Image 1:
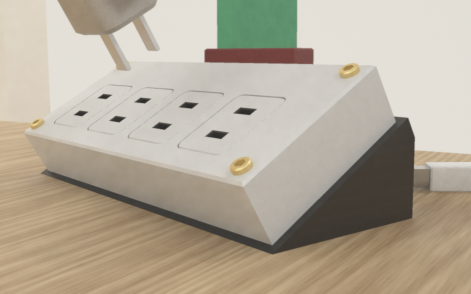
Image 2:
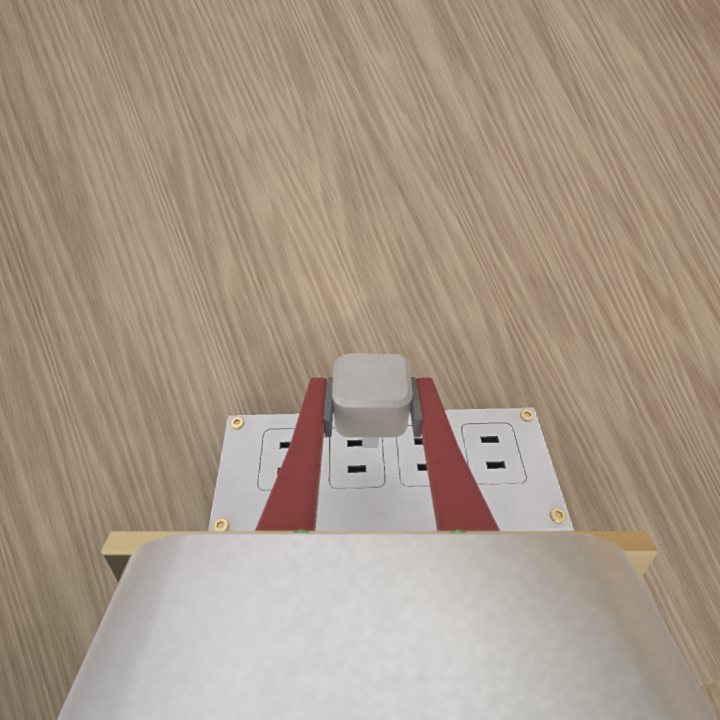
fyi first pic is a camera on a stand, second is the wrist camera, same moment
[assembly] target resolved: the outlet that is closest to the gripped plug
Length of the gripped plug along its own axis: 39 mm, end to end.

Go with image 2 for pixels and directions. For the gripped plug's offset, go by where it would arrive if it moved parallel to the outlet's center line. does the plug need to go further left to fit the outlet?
yes
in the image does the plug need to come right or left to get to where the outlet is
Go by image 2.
left
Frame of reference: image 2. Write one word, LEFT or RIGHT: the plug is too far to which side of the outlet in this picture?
RIGHT
